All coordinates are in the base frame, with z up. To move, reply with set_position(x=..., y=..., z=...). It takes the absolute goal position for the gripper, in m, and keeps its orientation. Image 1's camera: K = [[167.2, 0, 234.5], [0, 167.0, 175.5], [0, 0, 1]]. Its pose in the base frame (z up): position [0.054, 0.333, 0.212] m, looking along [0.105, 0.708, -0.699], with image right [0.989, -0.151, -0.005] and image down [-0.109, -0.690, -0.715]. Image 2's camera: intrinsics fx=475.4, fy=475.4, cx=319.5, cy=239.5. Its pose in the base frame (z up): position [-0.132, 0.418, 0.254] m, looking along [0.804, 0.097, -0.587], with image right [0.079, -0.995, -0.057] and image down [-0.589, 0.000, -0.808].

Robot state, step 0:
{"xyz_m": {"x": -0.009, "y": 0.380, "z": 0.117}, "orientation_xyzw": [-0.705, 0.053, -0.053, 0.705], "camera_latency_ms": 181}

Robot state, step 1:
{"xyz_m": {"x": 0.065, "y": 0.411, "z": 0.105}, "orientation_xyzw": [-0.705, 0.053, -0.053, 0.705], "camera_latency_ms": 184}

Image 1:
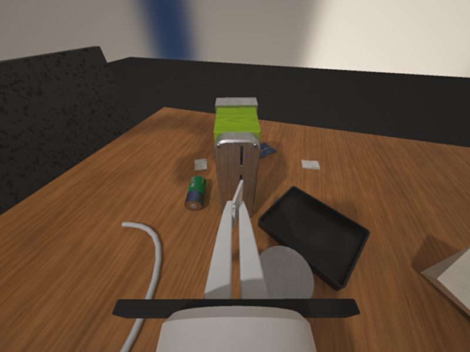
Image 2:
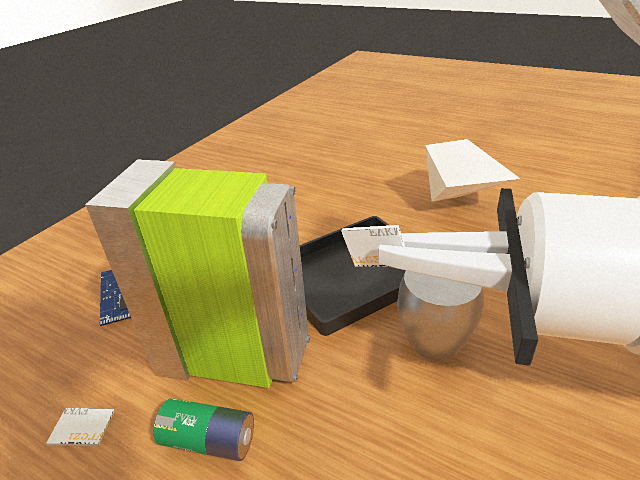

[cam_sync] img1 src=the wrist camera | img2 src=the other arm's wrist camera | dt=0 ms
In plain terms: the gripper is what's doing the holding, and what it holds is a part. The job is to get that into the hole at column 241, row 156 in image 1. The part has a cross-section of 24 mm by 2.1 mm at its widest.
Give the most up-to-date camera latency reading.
184 ms
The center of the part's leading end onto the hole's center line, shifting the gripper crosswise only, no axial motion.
set_position(x=0.066, y=0.411, z=0.118)
